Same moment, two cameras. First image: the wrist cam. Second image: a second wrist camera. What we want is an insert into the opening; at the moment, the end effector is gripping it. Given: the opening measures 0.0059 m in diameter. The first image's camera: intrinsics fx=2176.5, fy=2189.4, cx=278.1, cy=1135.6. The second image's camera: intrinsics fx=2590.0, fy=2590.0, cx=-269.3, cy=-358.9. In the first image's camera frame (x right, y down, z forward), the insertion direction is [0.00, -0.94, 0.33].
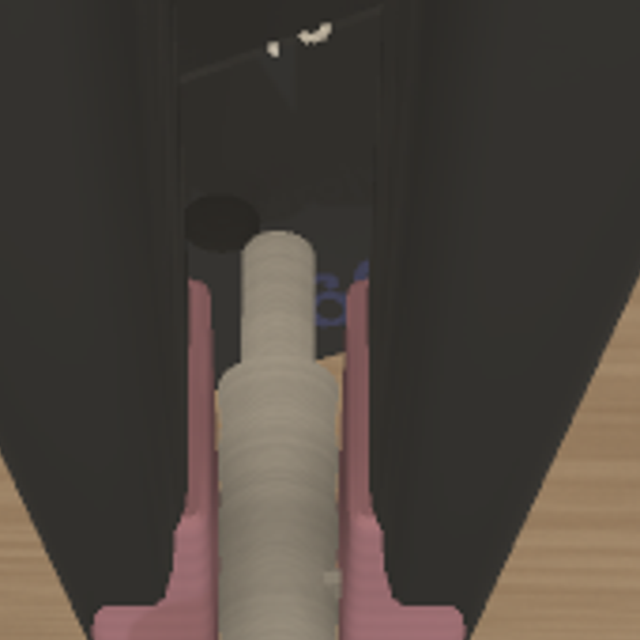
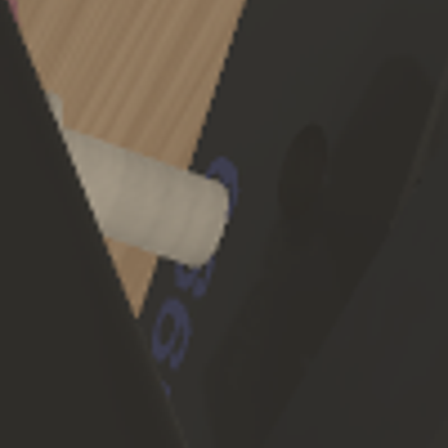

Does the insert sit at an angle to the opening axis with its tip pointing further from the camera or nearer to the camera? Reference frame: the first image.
nearer
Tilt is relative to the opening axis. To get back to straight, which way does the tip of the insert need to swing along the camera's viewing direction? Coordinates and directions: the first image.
Away from the camera
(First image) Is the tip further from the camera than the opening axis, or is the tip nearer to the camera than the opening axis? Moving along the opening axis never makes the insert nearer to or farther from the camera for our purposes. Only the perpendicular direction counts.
nearer
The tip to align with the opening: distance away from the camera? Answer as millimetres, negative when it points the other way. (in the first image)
2
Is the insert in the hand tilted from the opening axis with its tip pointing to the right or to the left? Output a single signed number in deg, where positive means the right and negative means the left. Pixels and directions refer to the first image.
0
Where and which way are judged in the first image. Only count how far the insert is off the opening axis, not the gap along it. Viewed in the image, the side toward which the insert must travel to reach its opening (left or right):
Left
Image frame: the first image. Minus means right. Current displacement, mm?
-4 mm
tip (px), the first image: (278, 254)
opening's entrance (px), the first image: (220, 224)
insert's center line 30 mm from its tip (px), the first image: (278, 633)
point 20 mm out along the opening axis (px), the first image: (217, 454)
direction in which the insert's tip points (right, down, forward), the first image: [0.00, -0.96, 0.27]
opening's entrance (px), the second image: (302, 171)
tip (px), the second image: (209, 225)
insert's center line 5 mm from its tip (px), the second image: (131, 198)
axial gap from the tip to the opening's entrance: 5 mm
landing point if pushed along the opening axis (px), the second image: (278, 247)
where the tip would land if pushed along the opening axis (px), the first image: (278, 203)
